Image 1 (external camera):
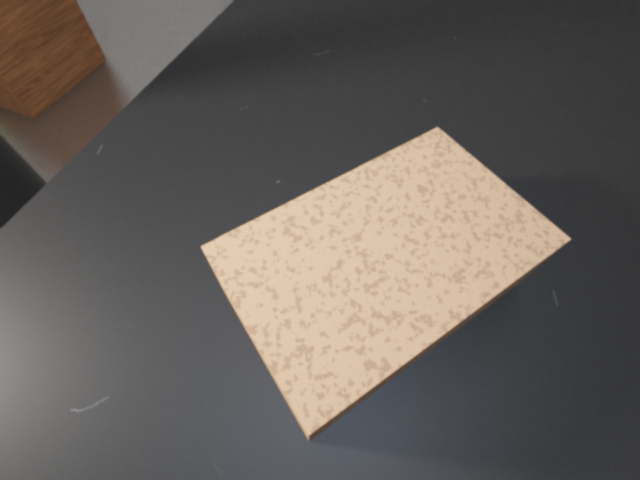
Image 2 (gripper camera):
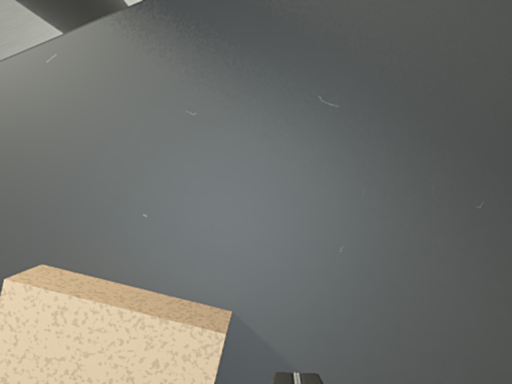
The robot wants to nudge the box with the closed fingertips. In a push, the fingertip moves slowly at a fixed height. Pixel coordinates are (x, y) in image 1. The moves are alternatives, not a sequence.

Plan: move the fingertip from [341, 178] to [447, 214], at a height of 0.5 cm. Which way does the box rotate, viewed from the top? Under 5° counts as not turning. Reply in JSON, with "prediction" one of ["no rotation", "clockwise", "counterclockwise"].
{"prediction": "clockwise"}

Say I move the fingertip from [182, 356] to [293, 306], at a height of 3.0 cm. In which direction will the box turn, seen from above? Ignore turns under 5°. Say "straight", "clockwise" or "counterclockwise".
straight

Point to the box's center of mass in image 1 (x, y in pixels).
[380, 267]

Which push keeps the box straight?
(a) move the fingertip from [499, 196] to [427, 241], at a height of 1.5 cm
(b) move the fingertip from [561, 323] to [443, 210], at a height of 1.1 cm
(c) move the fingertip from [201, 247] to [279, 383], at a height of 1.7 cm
(a)
